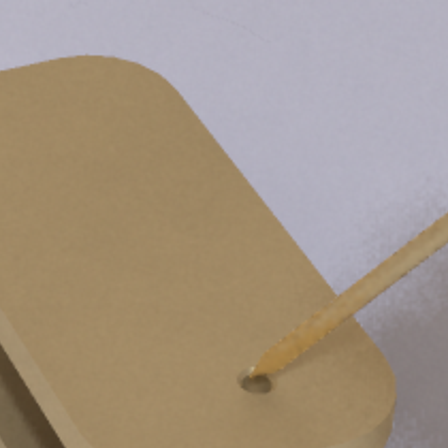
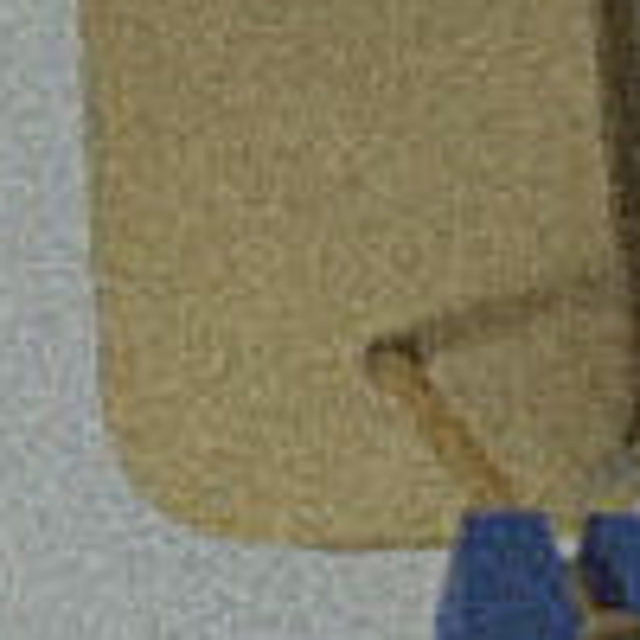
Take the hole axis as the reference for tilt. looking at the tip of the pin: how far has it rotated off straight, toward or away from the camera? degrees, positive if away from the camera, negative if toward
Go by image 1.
+10°
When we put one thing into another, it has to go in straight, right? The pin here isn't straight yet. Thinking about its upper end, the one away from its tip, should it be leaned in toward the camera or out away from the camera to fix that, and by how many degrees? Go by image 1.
Out away from the camera, 10 degrees.
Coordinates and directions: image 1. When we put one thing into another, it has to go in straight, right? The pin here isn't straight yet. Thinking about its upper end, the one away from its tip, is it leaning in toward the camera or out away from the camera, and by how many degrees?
In toward the camera, 10 degrees.
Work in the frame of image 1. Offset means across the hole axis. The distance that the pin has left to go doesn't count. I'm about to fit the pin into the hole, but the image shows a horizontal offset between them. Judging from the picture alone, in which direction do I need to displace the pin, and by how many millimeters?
Right, 0.7 mm.
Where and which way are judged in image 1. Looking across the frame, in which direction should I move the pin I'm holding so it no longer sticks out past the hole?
To the right.
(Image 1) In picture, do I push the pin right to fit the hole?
Yes
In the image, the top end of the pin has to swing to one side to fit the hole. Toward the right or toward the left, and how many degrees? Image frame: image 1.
Toward the left, 33°
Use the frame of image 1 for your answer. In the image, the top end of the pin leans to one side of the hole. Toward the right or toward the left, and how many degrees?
Toward the right, 33°
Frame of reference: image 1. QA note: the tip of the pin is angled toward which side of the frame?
Left
